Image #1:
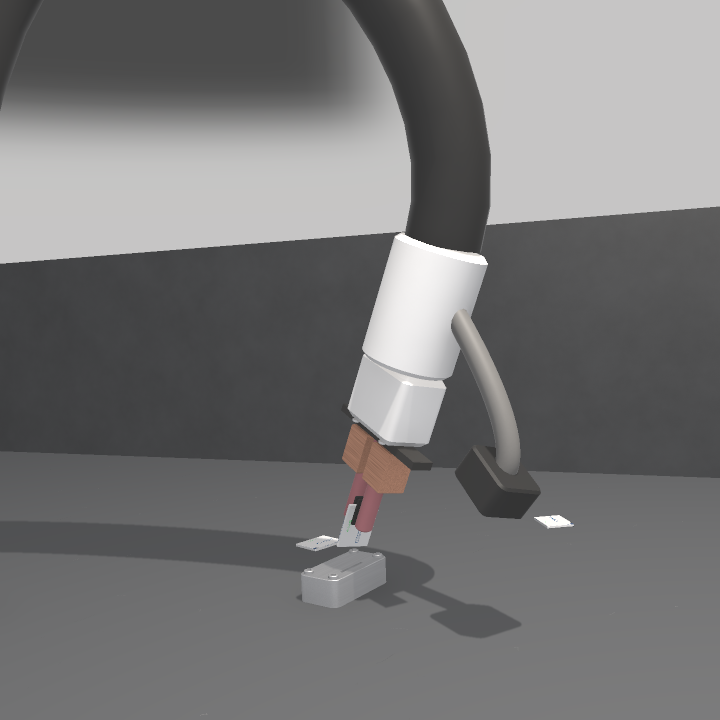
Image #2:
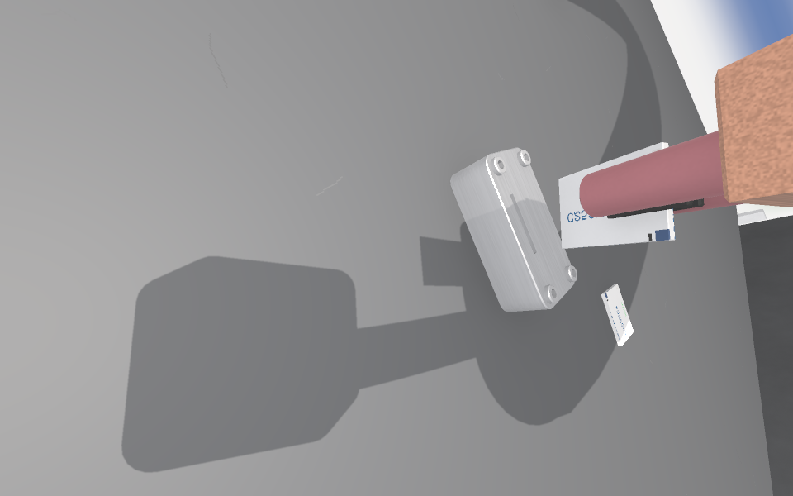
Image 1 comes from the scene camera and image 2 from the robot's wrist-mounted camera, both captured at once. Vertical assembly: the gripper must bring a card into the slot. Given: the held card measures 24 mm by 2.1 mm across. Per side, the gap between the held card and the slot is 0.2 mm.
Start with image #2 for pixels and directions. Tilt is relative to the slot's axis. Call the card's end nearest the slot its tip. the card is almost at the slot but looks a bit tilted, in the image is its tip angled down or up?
its tip is angled up.
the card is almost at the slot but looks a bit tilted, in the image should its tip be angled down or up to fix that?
its tip should be angled down.
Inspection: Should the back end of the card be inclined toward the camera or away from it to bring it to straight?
The back end should be inclined 20.8° away from the camera.
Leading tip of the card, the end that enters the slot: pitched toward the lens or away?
Away
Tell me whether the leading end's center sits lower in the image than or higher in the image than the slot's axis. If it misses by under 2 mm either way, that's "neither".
neither
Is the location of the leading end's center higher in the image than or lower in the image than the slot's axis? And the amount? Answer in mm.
lower, 0.7 mm
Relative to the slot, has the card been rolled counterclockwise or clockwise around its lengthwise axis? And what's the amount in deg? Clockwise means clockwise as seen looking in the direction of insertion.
clockwise, 22.5°
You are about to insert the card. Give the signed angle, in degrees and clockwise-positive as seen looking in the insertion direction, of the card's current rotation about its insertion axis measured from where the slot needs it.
+22.5°
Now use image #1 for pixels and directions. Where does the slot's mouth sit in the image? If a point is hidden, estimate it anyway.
(351, 567)
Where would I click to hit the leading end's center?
(351, 545)
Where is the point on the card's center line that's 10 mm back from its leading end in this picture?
(355, 533)
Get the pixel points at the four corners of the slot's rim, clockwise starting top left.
(339, 571), (360, 562), (363, 562), (342, 572)
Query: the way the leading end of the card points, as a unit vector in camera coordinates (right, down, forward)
[-0.27, 0.93, 0.24]
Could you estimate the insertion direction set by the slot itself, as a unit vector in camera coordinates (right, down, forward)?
[0.04, 1.00, 0.06]
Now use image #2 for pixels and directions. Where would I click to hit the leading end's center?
(562, 213)
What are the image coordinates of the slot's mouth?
(523, 223)
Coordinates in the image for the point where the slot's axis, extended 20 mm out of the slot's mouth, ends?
(578, 206)
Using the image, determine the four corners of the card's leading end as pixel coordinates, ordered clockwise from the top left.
(558, 178), (563, 179), (566, 248), (561, 248)
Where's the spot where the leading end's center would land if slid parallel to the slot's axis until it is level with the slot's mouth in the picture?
(523, 225)
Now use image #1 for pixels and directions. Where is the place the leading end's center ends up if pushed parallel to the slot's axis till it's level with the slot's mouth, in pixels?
(352, 567)
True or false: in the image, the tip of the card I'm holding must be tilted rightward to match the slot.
True
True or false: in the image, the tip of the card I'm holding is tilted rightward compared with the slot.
False
